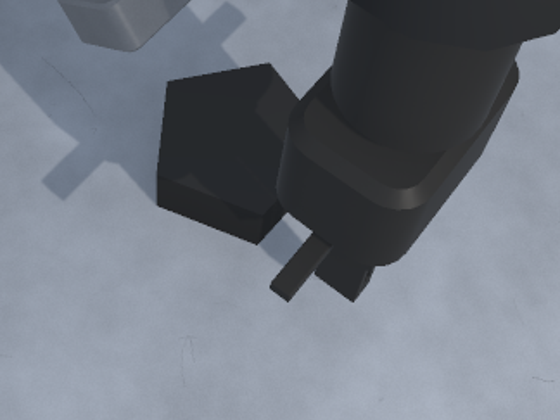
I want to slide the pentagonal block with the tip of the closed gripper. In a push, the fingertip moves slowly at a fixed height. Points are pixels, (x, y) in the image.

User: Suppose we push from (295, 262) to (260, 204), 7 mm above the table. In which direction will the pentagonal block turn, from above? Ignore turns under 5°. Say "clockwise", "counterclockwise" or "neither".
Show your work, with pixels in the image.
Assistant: In the image, it goes mostly up.
The center of mass is at (235, 149). Projected to the push's height, it's at (234, 158).
The push's line passes through the center of mass.
Pushing up, through the center of mass, slides it with almost no turn.
Answer: neither
